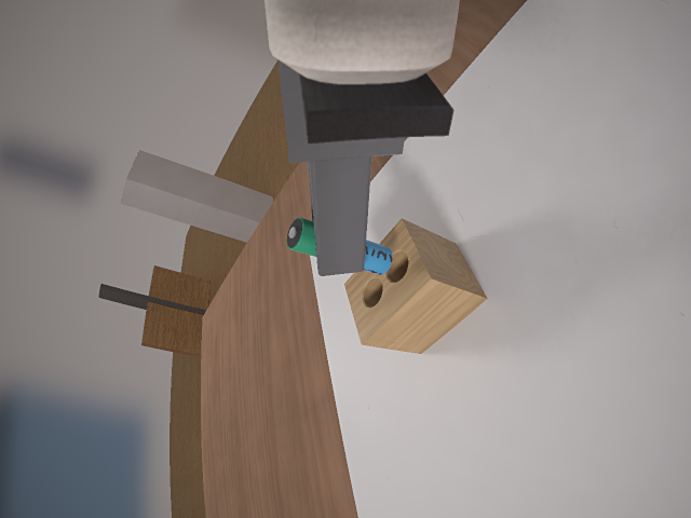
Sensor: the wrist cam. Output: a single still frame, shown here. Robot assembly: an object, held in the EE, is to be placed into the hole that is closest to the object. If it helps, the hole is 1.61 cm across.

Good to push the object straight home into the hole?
Yes. It's lined up and straight, so guide it straight in.
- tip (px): [383, 260]
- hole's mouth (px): [396, 266]
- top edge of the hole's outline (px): [401, 251]
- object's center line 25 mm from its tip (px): [342, 247]
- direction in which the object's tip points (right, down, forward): [0.81, 0.23, 0.55]
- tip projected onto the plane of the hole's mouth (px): [397, 265]
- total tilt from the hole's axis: 2°
